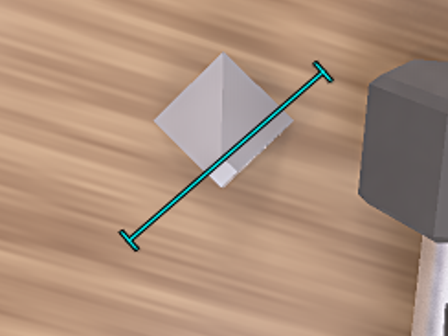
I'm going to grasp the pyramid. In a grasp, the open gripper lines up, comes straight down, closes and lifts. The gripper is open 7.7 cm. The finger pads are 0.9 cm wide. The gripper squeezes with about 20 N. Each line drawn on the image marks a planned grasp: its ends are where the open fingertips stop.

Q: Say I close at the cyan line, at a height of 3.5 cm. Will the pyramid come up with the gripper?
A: Yes.
